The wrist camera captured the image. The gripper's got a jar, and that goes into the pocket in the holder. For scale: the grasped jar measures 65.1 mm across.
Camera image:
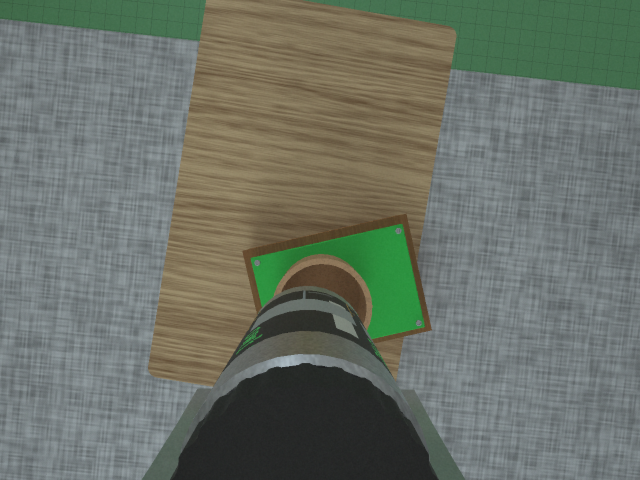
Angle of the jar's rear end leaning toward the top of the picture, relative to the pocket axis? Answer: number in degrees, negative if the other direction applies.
0
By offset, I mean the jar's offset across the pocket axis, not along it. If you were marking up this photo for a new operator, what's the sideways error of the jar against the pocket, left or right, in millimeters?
Left, 10 mm
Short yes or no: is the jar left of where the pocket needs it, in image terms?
Yes
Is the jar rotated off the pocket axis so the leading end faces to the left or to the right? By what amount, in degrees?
1 degree left
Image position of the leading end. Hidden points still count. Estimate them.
(307, 342)
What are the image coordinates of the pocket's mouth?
(322, 308)
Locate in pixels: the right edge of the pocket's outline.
(366, 308)
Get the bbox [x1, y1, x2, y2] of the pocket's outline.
[278, 264, 366, 352]
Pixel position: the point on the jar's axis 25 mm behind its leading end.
(307, 357)
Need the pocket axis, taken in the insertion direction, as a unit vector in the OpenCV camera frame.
[-0.01, -0.03, 1.00]
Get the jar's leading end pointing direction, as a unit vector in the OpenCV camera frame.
[-0.03, -0.03, 1.00]
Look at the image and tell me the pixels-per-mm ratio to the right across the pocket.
1.3
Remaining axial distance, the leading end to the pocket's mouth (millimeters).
Hard to tell from nearly end-on: about 82 to 114 mm. A look from the side would settle it.
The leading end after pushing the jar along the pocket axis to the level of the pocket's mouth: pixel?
(310, 309)
